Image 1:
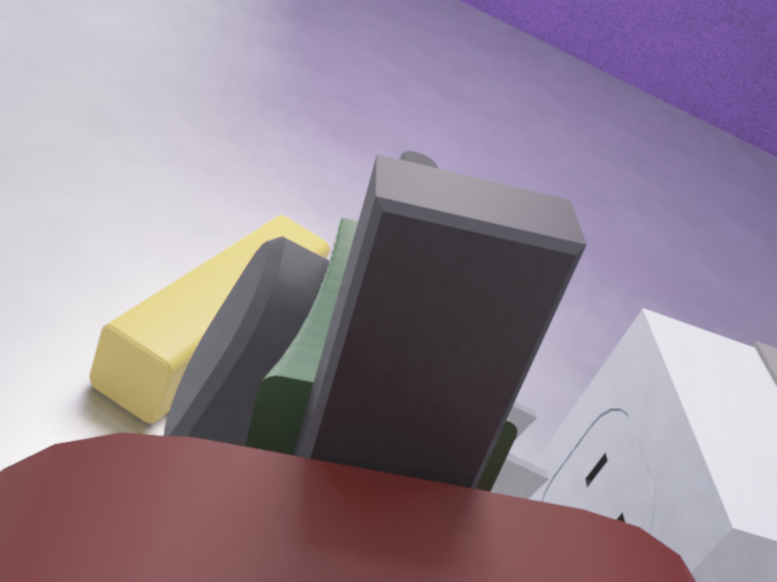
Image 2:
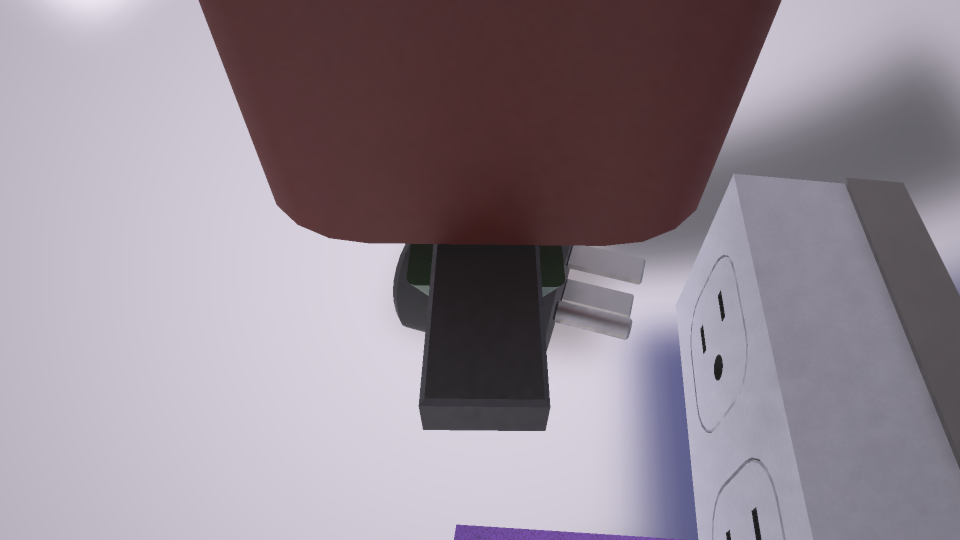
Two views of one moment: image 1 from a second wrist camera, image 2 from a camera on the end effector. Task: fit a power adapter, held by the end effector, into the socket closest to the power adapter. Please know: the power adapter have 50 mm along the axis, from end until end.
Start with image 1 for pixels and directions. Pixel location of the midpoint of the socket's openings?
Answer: (588, 519)

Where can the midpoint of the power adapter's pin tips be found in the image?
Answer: (510, 477)

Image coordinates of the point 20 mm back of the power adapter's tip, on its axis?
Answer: (399, 425)

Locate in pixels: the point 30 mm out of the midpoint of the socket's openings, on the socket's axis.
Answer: (417, 469)

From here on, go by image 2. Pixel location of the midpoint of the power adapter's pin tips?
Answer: (634, 308)

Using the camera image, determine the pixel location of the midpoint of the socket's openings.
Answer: (714, 343)

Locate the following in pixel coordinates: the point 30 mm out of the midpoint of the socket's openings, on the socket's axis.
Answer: (571, 326)

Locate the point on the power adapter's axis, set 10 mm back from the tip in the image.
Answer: (588, 296)

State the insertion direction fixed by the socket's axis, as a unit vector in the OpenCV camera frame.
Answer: [0.99, 0.11, -0.08]

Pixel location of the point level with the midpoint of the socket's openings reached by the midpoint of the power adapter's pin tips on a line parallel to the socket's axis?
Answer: (714, 316)

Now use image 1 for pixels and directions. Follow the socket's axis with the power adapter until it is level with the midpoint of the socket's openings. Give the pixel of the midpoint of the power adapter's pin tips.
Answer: (607, 506)

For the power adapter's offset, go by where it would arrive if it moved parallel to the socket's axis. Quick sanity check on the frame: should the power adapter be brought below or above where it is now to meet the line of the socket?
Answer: Below

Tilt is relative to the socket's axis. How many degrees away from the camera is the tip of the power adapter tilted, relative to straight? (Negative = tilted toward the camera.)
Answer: 6°

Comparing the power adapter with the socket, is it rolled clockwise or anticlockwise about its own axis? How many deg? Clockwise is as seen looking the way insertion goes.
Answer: 0°

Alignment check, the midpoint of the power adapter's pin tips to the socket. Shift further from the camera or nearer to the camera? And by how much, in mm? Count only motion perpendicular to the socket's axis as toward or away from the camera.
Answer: 5.1 mm further

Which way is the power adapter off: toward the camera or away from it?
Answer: Toward the camera, 5.1 mm.

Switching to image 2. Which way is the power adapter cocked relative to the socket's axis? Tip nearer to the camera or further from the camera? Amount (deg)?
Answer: 6° nearer

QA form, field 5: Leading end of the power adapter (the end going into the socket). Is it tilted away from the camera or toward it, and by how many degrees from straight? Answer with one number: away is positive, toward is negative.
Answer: -6°
